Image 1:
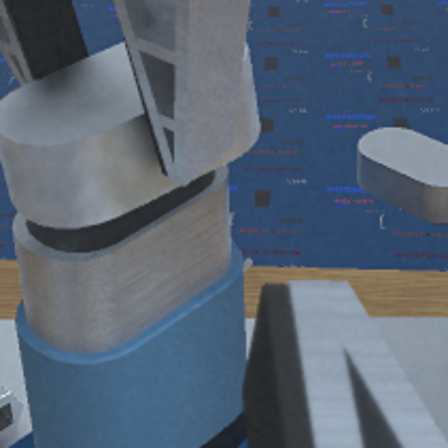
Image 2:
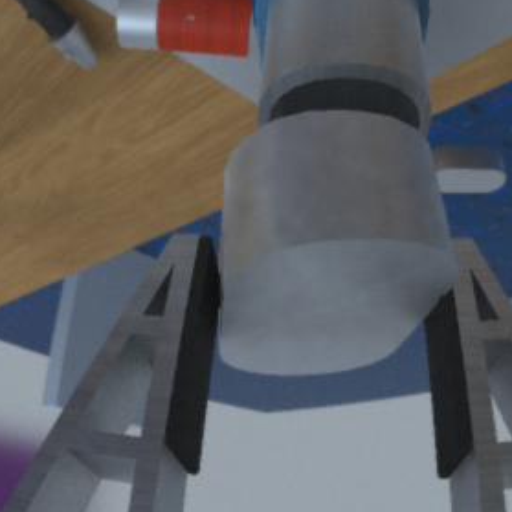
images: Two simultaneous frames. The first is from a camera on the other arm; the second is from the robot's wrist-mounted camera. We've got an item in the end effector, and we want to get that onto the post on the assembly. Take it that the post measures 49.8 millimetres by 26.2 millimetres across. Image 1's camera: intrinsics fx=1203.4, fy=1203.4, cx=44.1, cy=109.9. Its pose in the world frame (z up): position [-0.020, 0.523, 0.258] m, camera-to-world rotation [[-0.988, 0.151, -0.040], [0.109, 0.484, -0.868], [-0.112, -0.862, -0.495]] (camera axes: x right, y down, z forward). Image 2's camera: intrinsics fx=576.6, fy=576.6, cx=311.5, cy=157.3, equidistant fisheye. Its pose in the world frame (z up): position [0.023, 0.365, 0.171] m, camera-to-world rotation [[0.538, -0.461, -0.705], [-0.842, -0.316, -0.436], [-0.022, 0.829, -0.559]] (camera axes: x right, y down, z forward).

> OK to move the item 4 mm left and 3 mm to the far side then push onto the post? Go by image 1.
No. Swing the item's tail end 5.5 degrees right and 2.6 degrees to the near side, pivoting on its leading end. Turn it 10.1 degrees counterclockwise, as seen from its tail end. Then make that move, and push it straight on.
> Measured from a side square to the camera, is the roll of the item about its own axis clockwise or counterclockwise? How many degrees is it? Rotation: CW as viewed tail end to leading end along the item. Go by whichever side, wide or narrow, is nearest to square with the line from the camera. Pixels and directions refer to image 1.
27.2 degrees counterclockwise
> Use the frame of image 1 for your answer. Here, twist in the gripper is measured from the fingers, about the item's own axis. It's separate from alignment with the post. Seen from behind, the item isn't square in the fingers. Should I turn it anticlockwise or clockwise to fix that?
anticlockwise
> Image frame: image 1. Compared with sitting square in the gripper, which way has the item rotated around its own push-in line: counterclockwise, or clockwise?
It has rotated clockwise, by 9.9 degrees.
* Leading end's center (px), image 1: [136, 161]
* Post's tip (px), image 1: [122, 195]
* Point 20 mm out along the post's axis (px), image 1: [114, 111]
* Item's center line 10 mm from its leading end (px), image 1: [128, 118]
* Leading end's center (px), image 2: [314, 219]
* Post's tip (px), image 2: [342, 165]
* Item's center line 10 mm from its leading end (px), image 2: [319, 275]
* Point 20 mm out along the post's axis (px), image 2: [342, 276]
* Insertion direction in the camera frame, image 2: [0.02, -0.83, 0.56]
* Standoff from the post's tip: 10 mm
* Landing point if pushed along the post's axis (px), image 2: [315, 168]
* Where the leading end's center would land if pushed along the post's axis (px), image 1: [140, 201]
